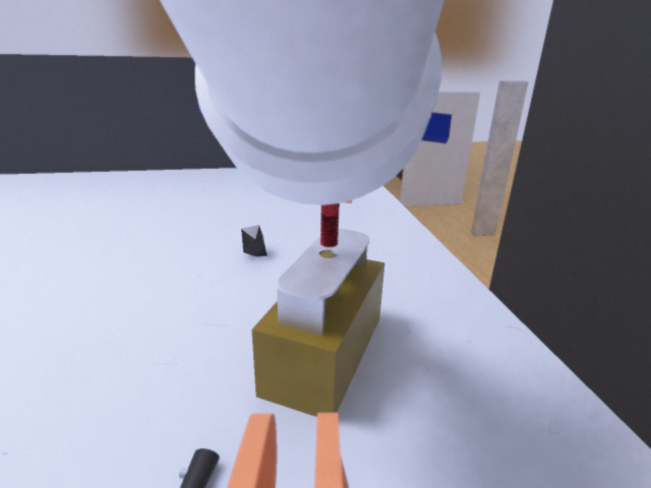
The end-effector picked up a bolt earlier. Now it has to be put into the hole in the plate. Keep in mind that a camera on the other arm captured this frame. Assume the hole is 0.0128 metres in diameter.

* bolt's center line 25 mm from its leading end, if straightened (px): [330, 208]
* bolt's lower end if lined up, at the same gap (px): [328, 242]
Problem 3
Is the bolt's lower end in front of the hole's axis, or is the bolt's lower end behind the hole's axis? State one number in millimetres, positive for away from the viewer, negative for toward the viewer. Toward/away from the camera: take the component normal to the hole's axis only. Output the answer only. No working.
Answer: -1.7
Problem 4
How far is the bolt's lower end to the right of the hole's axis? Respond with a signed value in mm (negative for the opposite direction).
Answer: 0.1
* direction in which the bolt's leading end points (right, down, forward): [-0.02, 0.90, 0.43]
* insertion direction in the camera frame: [-0.02, 0.90, 0.43]
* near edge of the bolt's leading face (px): [328, 247]
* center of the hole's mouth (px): [328, 253]
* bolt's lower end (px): [329, 244]
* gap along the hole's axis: 8.0 mm
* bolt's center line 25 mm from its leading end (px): [330, 208]
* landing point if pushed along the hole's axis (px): [328, 255]
